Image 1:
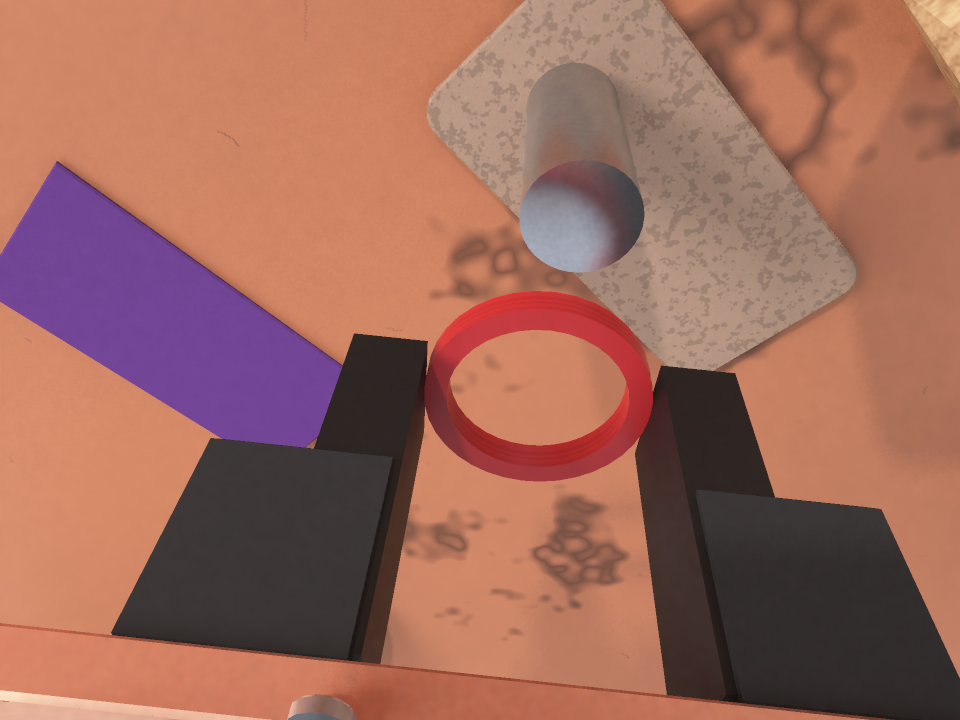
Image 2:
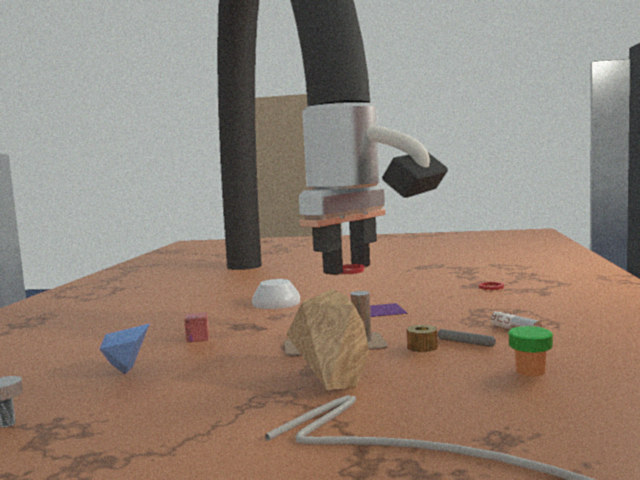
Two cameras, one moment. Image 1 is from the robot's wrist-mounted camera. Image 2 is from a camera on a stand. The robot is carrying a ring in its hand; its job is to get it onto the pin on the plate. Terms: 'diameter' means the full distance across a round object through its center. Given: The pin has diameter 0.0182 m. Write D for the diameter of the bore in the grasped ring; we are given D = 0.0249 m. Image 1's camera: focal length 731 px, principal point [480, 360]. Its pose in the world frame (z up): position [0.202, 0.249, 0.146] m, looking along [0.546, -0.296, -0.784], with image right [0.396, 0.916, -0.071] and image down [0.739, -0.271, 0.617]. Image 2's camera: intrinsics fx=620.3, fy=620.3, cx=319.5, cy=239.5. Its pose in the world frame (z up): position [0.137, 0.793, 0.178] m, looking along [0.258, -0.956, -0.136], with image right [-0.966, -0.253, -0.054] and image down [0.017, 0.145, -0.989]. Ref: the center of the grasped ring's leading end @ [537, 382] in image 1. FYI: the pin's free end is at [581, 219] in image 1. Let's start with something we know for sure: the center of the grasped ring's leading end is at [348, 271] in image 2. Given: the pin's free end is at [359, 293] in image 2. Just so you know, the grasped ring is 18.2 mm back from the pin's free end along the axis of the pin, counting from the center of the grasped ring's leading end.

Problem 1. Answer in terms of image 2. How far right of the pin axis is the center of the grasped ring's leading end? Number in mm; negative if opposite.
-10.1
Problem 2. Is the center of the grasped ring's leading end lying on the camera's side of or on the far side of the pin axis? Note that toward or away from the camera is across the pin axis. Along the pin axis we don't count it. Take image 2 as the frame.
Far side
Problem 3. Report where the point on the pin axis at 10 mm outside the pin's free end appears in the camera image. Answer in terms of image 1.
[584, 253]
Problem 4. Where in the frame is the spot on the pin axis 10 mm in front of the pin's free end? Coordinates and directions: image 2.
[359, 282]
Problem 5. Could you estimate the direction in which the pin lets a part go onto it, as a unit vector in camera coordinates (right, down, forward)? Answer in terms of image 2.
[0.05, 0.99, 0.14]
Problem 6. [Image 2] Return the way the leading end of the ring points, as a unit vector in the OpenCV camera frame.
[0.05, 0.99, 0.14]
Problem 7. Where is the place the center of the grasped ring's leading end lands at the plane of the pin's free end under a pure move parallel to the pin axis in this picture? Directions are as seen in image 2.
[349, 290]
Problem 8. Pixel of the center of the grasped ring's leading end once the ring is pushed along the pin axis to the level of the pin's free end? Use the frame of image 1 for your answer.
[538, 310]
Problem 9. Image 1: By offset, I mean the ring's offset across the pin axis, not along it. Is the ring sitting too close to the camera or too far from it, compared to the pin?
Too far
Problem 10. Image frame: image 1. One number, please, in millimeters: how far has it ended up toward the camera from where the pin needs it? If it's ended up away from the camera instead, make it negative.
-15.8 mm
